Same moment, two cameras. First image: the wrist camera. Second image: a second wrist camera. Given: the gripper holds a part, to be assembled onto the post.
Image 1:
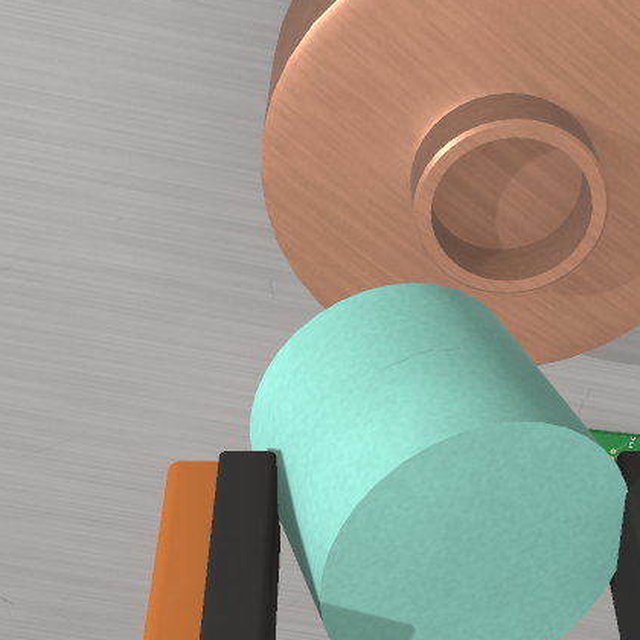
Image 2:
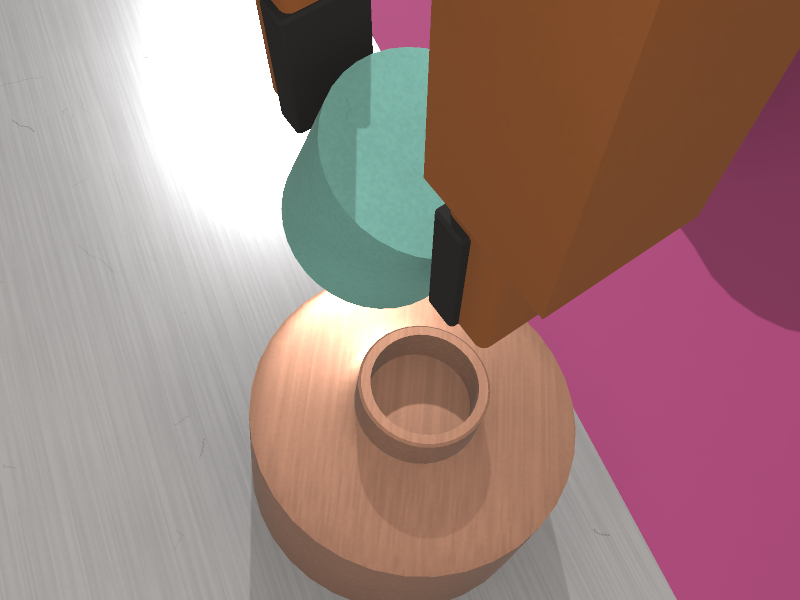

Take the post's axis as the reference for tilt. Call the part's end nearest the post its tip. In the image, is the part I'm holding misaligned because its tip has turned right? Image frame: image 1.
No
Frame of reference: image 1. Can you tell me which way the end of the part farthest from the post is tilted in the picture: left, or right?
Right
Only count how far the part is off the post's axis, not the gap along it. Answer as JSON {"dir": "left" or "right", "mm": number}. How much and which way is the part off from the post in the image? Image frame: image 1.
{"dir": "left", "mm": 20.2}
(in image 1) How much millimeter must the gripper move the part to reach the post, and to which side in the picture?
20.2 mm to the right
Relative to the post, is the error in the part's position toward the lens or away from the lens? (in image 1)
Away from the lens
